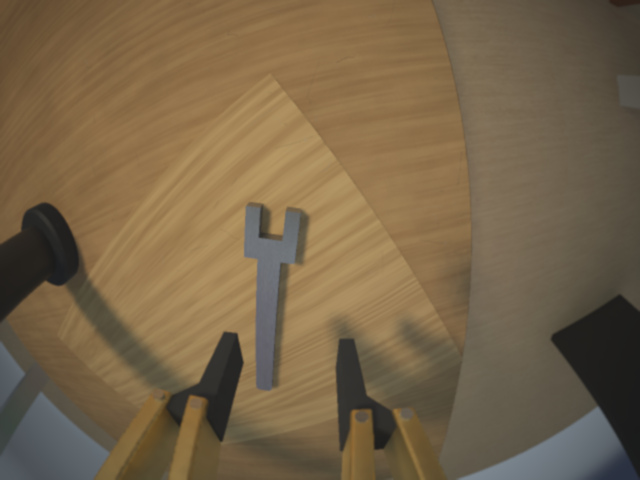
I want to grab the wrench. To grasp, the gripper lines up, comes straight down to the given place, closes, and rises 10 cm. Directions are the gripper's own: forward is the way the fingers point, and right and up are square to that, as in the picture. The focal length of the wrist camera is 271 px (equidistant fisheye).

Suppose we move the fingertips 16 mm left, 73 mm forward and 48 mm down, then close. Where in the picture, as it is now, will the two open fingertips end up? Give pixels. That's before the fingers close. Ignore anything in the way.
(250, 320) and (306, 324)

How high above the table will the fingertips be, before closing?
16 mm

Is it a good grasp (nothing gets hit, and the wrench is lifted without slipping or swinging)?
No
